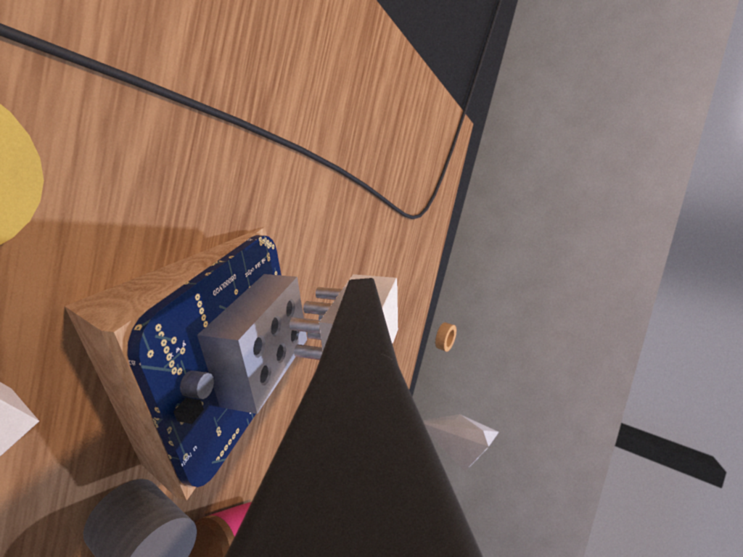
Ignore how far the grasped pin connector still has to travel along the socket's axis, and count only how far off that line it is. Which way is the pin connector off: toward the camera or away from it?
Away from the camera, 12.9 mm.
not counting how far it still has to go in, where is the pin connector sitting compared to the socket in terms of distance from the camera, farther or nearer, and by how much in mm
farther, 12.9 mm
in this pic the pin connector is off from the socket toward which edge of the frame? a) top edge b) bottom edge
a
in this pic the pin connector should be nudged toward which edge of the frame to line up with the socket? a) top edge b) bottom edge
b
